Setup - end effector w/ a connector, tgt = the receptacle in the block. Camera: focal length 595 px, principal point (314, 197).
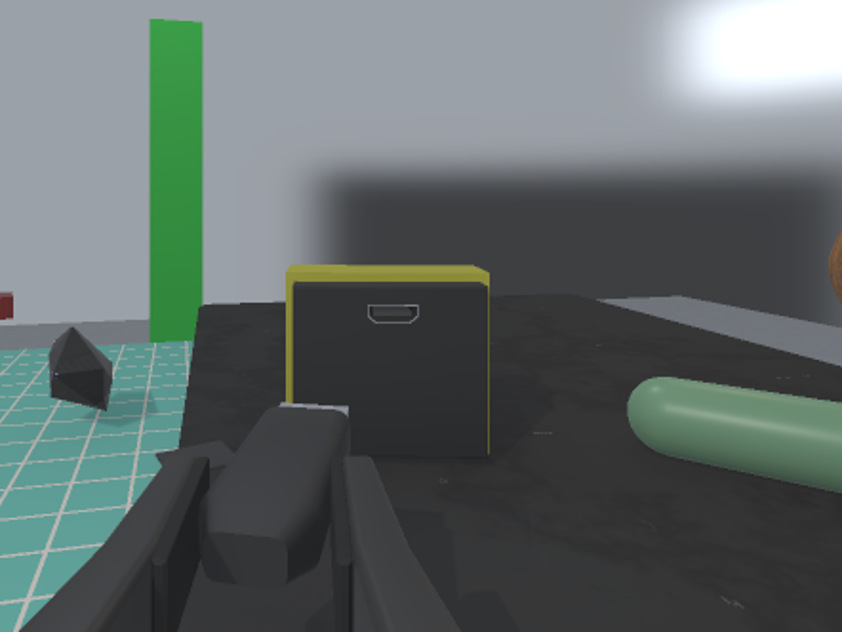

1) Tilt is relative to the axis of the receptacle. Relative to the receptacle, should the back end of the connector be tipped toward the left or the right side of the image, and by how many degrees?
Toward the right side, 8 degrees
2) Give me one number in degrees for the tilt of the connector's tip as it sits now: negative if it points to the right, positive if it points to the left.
-8°
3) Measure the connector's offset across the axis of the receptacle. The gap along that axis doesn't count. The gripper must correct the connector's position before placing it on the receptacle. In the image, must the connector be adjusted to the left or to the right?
To the right
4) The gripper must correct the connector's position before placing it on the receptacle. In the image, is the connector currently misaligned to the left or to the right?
To the left
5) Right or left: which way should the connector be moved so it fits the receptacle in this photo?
right
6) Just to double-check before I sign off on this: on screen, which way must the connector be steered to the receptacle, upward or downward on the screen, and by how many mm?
Upward, 9 mm
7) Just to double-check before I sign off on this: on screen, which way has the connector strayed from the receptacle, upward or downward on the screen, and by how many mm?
Downward, 9 mm
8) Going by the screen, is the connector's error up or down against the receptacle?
The error is down on the screen.
